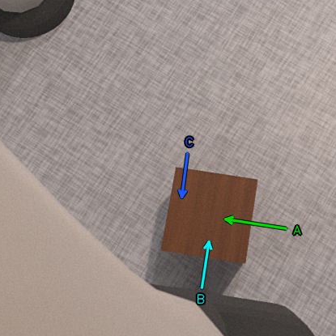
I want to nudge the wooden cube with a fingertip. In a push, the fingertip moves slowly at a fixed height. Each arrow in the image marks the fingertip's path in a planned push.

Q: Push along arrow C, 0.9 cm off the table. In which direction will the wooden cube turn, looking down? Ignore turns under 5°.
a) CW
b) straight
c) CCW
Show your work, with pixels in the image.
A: The push goes from [187, 153] to [181, 197].
In the image, it goes mostly down.
The center of mass is at [212, 217].
The push's line passes left of the center of mass.
Pushing down, left of the center of mass, turns it counterclockwise.
Answer: c
